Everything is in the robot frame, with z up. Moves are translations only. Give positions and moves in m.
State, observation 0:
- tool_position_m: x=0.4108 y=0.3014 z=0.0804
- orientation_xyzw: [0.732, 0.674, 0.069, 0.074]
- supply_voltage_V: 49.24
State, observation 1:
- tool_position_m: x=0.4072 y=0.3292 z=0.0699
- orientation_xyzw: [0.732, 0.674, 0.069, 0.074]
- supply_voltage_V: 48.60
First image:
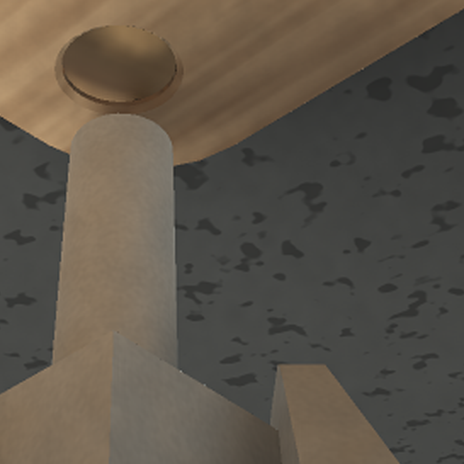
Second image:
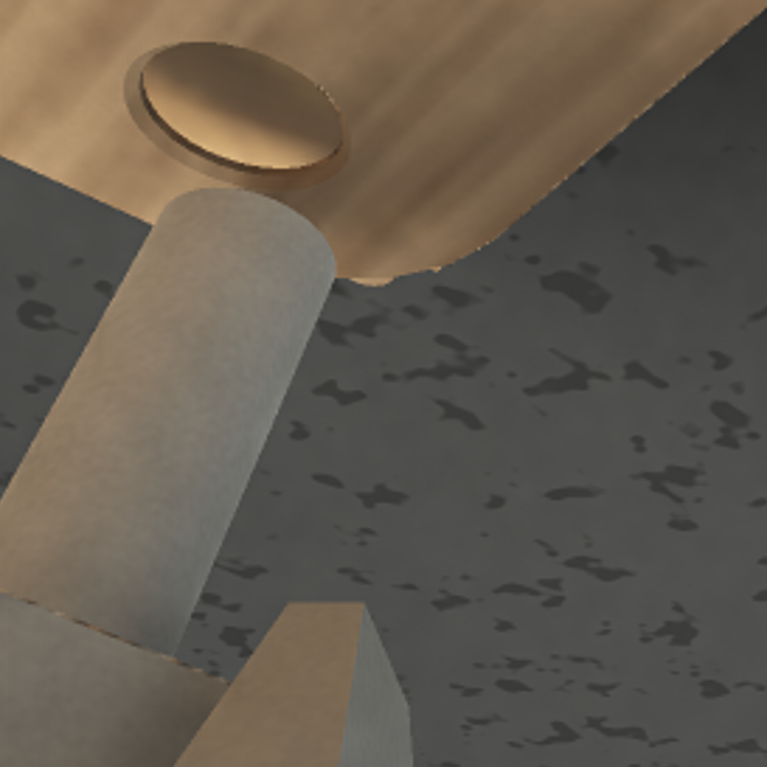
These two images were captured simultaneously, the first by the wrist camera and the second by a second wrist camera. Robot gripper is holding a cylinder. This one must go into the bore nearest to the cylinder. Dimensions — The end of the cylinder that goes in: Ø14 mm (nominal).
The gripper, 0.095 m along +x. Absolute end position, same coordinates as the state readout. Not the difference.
x=0.5022 y=0.3292 z=0.0699
